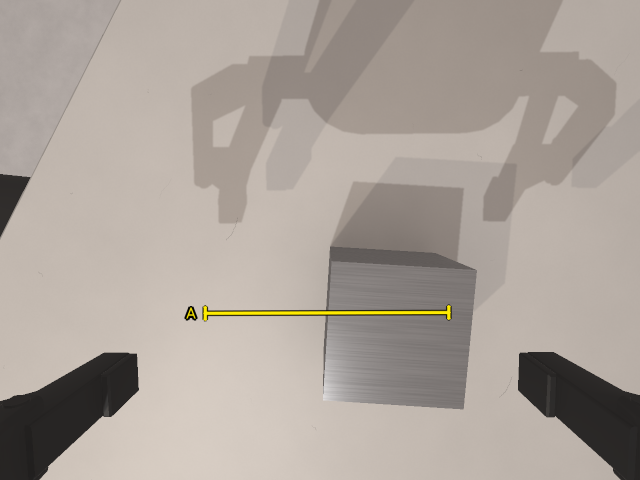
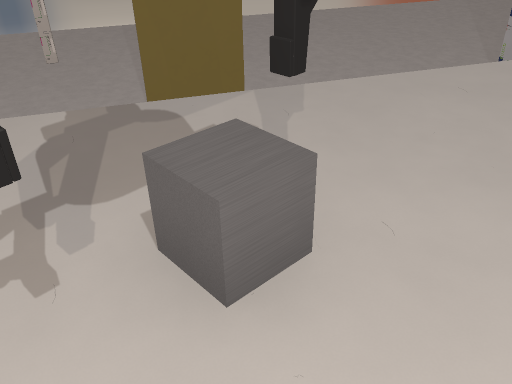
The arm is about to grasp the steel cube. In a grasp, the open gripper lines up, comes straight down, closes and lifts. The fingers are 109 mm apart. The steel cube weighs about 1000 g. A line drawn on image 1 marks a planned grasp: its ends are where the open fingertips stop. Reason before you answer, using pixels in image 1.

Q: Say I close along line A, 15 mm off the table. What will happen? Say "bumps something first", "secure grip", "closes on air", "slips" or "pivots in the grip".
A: Open fingertips: [205, 313] and [448, 312]
Way in: clear.
The fingers overlap it by 36 mm from their tips.
Width at the pads: 50 mm
Once gripped, the pads press on it head-on.
Weight: about 1000 g
Center of mass: [387, 316], 2 mm horizontally from the middle of where it's gripped
The pads can hold that.
Answer: secure grip
